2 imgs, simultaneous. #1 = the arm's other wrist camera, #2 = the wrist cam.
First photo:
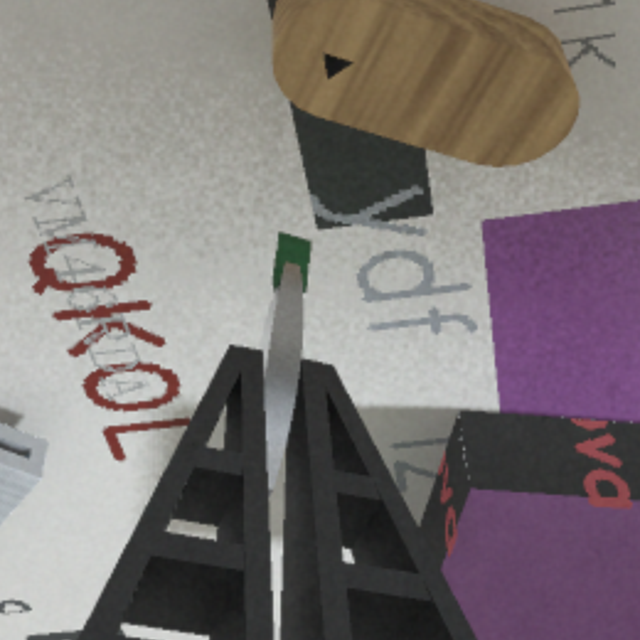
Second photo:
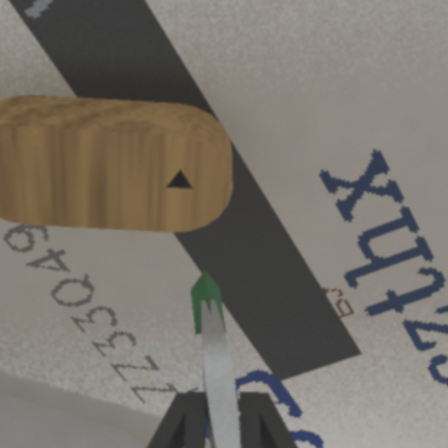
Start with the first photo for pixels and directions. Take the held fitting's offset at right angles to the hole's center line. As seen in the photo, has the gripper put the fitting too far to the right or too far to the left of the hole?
It has put it too far to the left.

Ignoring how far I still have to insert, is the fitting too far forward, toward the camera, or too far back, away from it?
It's too far back.

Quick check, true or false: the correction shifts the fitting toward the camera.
True

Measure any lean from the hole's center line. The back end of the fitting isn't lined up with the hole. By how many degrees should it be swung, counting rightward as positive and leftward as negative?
+6°

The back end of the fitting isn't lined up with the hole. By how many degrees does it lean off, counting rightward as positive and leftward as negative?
-6°

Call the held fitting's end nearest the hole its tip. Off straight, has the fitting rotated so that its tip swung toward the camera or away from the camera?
Away from the camera
